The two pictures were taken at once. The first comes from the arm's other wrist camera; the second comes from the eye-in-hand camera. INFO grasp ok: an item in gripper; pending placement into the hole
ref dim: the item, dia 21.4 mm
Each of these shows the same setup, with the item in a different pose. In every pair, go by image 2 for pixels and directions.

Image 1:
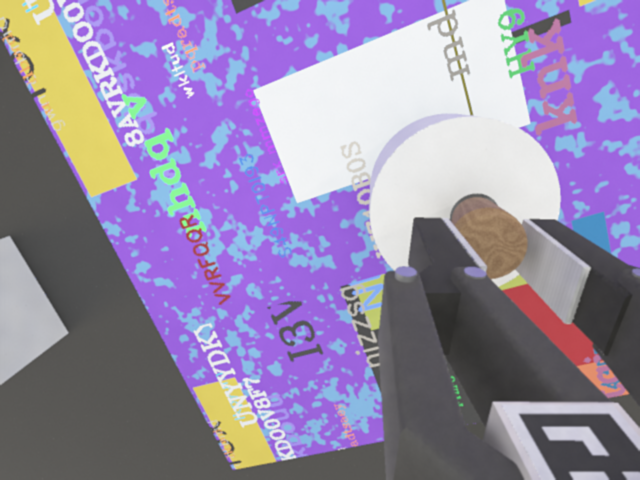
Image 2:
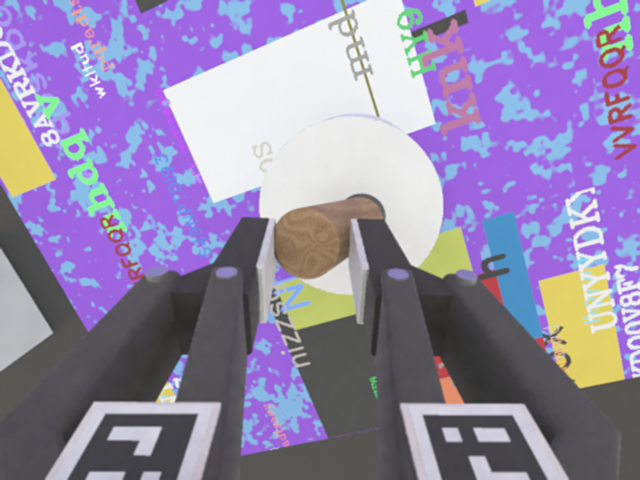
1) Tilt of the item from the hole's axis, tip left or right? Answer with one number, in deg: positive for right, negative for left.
+12.3

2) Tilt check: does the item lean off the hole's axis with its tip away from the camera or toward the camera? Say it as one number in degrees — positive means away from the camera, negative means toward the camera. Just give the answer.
+9.4

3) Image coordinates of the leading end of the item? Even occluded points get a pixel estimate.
x=360, y=220

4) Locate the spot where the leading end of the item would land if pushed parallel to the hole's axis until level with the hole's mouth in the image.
x=360, y=218

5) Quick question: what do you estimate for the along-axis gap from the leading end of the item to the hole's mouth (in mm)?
3.6 mm

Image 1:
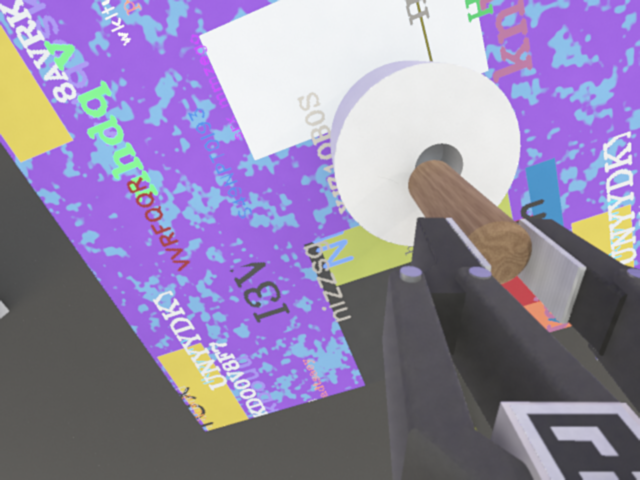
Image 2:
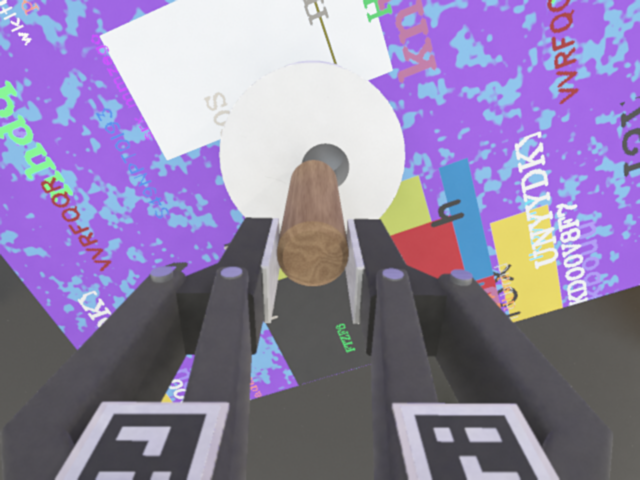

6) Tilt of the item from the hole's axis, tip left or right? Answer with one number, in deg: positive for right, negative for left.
0.0

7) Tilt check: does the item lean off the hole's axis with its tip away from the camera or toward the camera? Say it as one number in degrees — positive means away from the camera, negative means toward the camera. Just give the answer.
0.0

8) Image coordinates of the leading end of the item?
x=313, y=182

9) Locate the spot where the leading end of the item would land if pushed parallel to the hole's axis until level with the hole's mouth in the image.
x=313, y=177

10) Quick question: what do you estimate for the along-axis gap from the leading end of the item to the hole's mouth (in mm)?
7.5 mm

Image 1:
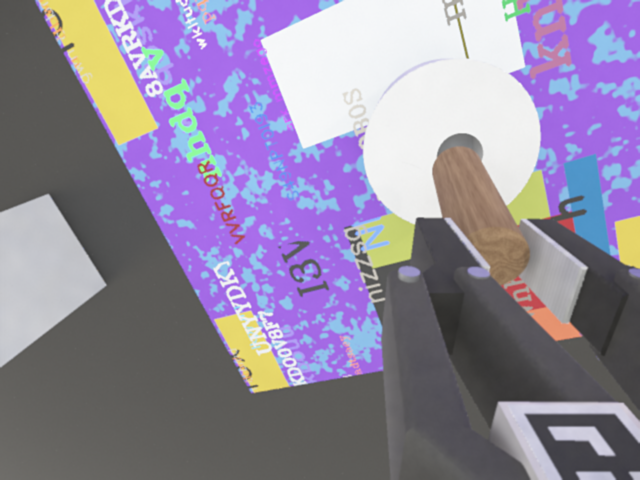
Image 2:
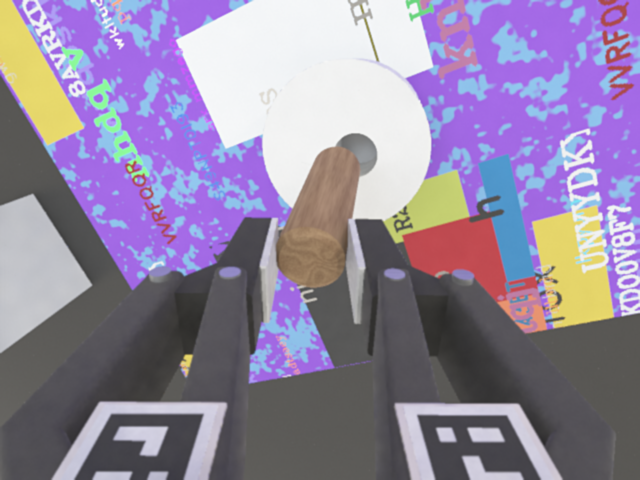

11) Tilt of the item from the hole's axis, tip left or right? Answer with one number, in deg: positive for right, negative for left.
-1.9

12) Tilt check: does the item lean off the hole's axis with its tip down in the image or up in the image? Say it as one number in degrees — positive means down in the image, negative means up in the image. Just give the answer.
-6.8

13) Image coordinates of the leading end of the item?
x=336, y=168

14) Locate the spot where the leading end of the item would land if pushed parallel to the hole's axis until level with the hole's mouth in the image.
x=344, y=154

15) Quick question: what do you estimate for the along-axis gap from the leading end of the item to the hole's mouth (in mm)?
29.0 mm

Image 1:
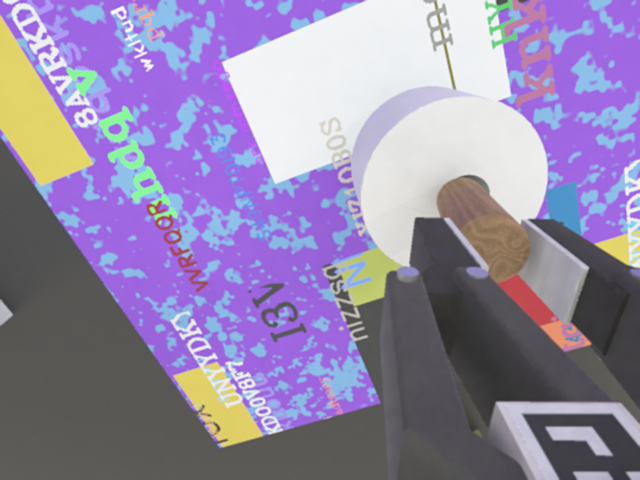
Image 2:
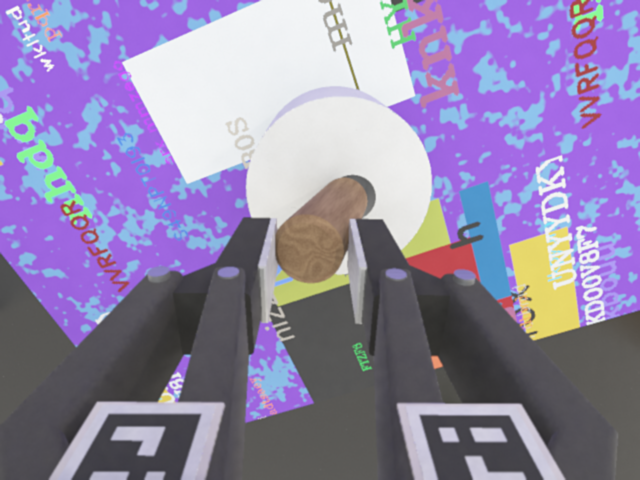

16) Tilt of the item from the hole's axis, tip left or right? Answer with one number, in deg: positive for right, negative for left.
+10.2

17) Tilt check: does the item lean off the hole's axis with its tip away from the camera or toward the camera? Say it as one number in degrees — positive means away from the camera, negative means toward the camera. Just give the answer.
+10.3

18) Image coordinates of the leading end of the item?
x=344, y=199

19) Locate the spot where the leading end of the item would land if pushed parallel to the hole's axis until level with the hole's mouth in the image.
x=344, y=197

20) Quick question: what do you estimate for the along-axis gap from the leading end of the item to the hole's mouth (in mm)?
2.7 mm
